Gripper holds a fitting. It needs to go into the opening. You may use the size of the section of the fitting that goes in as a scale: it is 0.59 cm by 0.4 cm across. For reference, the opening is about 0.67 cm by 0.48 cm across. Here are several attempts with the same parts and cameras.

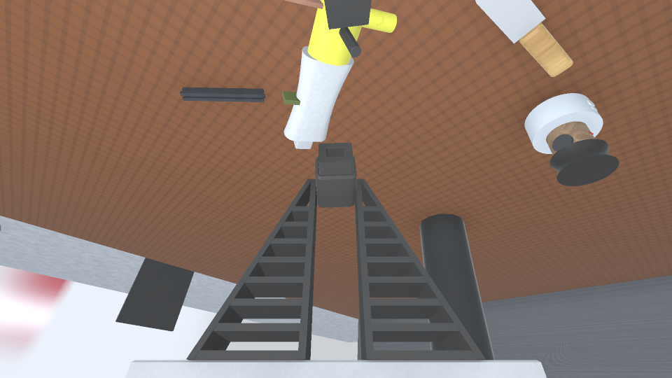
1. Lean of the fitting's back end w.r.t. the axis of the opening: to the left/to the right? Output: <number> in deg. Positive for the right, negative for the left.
+17

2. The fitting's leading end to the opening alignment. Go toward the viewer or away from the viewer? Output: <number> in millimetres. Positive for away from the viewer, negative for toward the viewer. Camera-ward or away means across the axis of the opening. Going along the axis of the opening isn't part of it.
-3.4

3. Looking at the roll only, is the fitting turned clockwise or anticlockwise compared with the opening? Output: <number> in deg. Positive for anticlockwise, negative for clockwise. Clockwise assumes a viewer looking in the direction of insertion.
+15

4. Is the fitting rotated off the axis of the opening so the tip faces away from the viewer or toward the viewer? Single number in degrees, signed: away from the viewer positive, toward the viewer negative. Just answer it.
+4

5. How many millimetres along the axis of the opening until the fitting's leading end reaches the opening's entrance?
1.1 mm

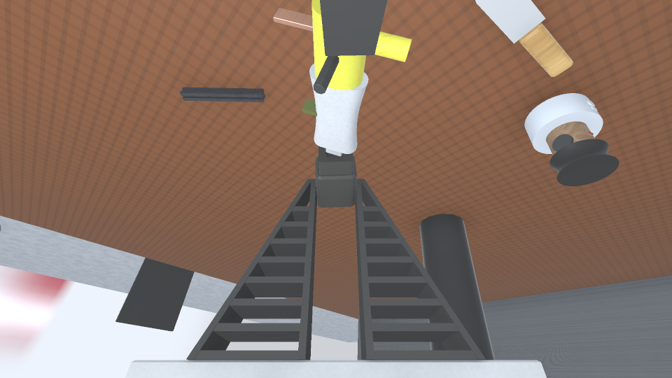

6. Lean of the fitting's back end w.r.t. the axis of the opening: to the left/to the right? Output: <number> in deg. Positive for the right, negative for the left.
+2

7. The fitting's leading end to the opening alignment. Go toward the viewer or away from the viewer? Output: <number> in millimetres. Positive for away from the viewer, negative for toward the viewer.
+0.1

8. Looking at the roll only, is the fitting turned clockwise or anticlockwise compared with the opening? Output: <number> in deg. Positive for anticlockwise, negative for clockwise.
-20

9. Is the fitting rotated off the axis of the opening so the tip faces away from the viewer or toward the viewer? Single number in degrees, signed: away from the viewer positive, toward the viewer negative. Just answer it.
+17

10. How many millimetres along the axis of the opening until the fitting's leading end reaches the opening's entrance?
0.9 mm

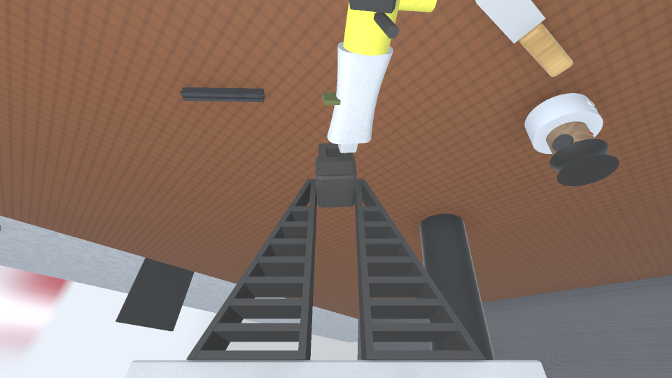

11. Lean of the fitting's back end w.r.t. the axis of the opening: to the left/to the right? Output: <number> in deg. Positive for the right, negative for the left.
+7

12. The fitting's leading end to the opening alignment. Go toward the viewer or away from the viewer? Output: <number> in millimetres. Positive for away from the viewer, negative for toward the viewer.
+1.6

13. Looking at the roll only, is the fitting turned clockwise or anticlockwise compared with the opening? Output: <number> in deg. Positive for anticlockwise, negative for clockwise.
+10

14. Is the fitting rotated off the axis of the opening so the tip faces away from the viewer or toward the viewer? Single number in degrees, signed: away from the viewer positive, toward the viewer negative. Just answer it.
-1

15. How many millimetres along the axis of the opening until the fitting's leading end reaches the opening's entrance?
2.8 mm

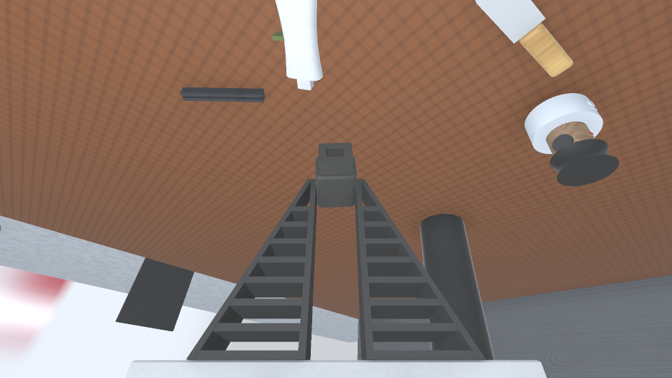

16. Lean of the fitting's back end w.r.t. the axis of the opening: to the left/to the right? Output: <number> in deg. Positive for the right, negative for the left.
-1

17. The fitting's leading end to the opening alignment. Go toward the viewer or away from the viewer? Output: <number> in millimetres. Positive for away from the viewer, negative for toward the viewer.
-32.7

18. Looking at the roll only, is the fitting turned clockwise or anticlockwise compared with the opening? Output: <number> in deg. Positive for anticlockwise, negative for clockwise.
-19

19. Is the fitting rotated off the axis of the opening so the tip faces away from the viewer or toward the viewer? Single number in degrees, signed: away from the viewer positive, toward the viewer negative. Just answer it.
+2

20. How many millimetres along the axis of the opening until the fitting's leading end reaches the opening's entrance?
7.5 mm

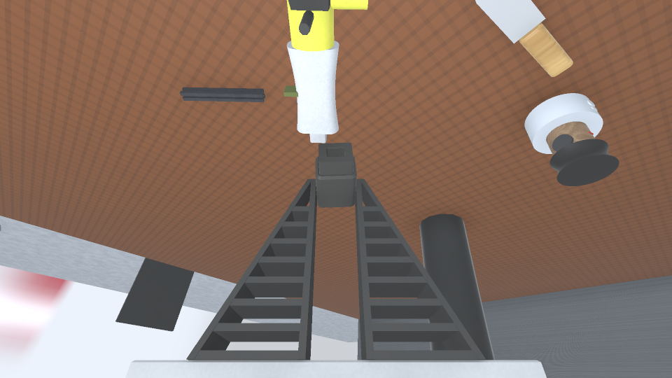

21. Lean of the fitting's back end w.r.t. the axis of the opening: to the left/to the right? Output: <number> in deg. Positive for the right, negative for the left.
0

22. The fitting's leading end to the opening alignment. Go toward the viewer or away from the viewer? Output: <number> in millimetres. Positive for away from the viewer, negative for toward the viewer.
-7.2

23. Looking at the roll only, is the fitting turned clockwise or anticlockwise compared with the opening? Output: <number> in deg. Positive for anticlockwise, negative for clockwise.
-5

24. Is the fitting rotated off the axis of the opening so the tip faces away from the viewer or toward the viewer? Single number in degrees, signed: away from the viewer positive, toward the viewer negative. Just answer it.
0

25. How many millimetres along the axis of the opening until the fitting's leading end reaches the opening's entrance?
0.1 mm
